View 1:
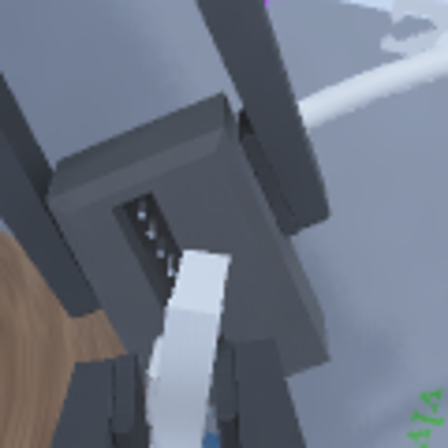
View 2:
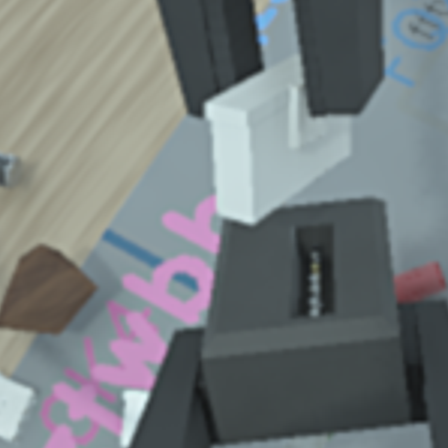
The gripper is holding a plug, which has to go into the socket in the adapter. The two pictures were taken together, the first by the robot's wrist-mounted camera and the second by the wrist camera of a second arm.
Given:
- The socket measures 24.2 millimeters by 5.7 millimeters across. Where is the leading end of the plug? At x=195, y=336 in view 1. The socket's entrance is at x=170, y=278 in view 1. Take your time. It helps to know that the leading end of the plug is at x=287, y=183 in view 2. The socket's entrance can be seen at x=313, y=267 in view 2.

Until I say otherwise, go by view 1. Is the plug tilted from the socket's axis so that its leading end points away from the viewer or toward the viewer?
Toward
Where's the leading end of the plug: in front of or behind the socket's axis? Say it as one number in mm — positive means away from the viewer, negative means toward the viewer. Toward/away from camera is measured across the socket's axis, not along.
2.4
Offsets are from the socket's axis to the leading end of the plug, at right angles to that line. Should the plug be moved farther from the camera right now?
No
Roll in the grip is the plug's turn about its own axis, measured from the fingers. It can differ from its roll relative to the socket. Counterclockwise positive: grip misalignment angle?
-15°
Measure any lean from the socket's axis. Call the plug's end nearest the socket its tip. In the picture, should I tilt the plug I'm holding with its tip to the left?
Yes
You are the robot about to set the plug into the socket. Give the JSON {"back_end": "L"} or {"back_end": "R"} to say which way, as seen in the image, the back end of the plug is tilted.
{"back_end": "L"}
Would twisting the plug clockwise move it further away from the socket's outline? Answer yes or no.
Yes
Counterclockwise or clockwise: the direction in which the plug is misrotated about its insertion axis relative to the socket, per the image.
clockwise
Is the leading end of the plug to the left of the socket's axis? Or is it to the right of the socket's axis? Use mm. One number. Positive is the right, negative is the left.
3.6
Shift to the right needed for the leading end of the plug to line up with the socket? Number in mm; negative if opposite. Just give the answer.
-3.6
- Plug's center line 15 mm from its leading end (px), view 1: x=181, y=403
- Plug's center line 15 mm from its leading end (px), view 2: x=285, y=77
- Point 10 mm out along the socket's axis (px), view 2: x=303, y=201
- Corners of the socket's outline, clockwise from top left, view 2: x=293, y=227, x=333, y=223, x=335, y=313, x=289, y=318
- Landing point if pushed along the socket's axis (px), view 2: x=298, y=255
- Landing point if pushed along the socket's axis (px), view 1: x=196, y=295
